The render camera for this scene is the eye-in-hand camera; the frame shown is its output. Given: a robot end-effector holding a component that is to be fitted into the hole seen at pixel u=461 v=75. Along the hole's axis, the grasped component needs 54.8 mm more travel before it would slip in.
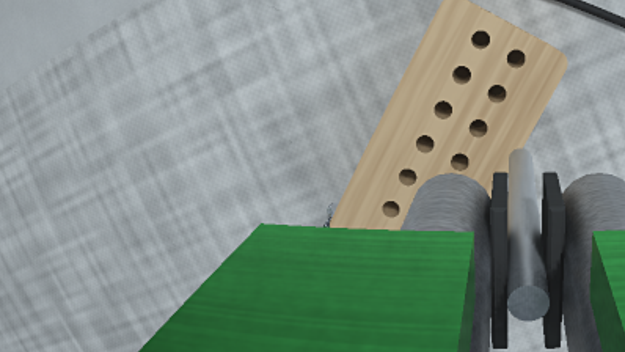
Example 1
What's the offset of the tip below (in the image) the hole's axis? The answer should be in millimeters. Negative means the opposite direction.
13
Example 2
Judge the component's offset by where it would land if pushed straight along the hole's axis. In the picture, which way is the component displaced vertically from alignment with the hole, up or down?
Down
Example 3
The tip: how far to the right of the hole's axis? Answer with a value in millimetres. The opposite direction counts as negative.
15
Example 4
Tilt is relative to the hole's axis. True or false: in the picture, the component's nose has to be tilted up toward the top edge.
False
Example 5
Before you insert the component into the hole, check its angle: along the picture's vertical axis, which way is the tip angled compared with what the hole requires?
Up
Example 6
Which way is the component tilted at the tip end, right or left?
Right
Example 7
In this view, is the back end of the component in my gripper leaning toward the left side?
Yes
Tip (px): [520, 159]
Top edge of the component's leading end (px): [520, 148]
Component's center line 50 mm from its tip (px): [525, 251]
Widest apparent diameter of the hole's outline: 19 px
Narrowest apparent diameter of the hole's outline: 18 px
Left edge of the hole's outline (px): [452, 75]
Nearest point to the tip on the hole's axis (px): [455, 105]
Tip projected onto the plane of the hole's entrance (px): [508, 114]
